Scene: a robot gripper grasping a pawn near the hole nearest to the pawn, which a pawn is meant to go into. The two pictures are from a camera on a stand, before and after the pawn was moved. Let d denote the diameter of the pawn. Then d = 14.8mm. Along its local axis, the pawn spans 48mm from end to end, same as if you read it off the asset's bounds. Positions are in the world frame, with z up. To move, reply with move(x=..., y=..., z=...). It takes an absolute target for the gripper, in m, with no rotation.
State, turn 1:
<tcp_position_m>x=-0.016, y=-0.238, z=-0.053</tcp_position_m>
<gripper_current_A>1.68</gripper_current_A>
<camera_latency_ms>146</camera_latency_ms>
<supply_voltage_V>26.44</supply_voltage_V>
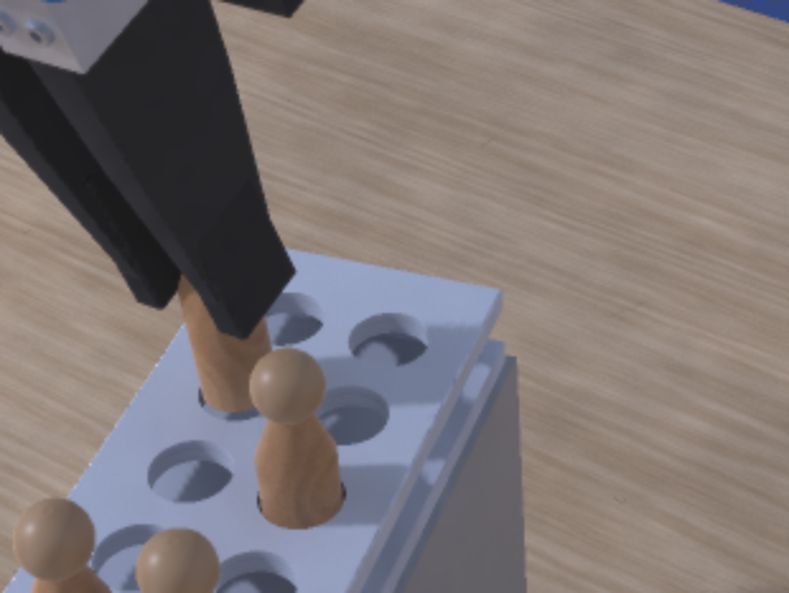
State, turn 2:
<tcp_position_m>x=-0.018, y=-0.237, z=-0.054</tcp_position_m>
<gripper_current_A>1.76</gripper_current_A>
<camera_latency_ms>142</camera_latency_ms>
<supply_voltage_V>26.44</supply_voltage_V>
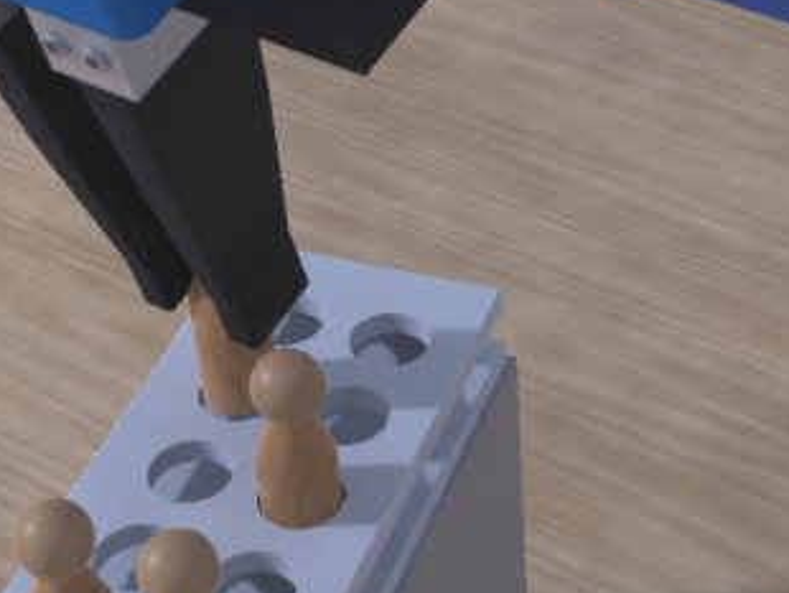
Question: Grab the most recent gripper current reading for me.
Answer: 1.76 A

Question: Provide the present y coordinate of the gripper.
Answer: -0.237 m
